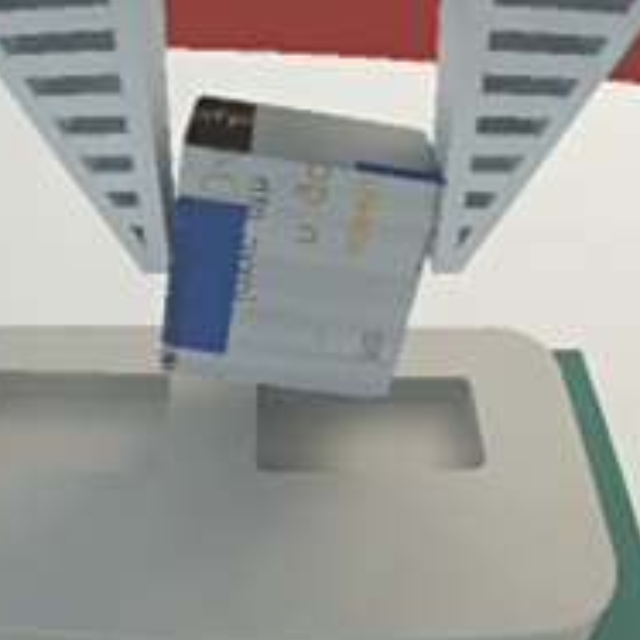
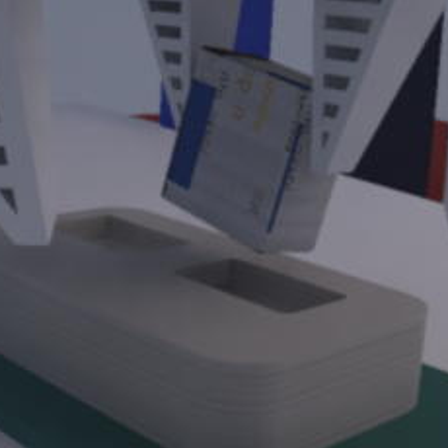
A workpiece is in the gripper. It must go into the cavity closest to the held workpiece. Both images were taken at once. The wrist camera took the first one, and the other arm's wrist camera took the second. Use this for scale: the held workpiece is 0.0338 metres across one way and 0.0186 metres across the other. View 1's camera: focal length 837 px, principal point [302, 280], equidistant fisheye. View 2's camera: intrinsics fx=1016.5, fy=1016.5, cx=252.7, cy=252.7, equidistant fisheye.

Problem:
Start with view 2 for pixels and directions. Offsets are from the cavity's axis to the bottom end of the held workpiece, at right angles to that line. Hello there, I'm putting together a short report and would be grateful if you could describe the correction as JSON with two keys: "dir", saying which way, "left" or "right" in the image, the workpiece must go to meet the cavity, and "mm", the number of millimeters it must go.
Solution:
{"dir": "right", "mm": 5.6}
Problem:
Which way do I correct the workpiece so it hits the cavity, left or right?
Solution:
right
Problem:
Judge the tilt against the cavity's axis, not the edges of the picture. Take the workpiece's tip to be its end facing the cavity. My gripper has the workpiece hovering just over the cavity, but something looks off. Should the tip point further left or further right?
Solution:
Further right.
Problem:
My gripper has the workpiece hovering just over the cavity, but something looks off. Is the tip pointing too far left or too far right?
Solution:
Too far left.
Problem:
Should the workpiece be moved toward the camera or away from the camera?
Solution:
toward the camera
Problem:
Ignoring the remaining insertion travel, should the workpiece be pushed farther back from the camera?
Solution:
No.
